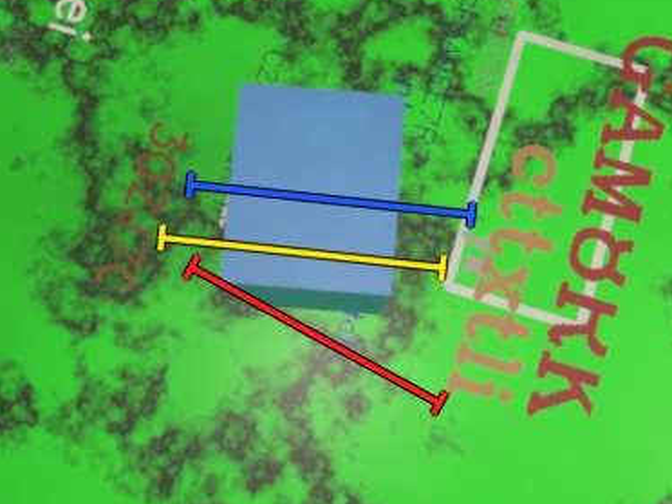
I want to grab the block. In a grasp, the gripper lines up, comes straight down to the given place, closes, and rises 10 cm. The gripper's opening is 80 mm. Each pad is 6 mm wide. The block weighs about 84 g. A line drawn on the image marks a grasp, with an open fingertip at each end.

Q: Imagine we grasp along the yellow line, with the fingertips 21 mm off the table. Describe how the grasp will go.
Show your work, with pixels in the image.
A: Open fingertips: (161, 237) and (442, 267)
Way in: clear.
The fingers overlap it by 20 mm from their tips.
Width at the pads: 42 mm
Once gripped, the pads press on it head-on.
Weight: about 84 g
Center of mass: (315, 208), 13 mm horizontally from the middle of where it's gripped
The pads can hold that.
Answer: It's held firmly, and lifts cleanly.
